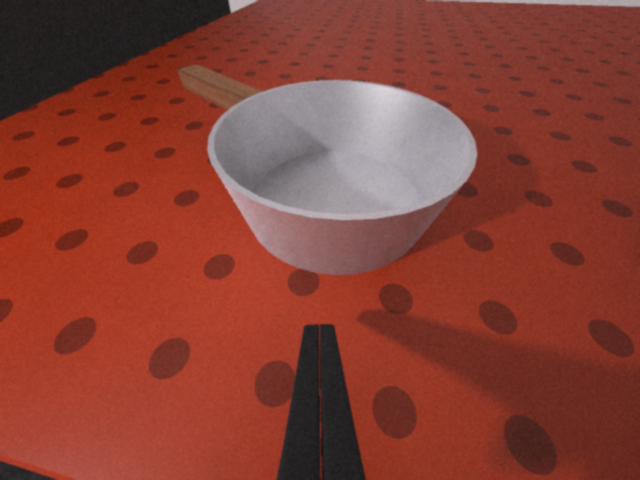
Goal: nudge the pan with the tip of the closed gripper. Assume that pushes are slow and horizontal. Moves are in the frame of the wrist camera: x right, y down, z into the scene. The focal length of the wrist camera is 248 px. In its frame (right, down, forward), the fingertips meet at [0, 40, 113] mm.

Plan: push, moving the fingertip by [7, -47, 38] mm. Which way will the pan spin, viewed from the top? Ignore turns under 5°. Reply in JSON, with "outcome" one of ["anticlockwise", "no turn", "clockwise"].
{"outcome": "no turn"}

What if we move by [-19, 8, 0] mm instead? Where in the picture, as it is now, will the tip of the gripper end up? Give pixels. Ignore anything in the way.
[278, 345]

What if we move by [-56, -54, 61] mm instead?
[240, 220]
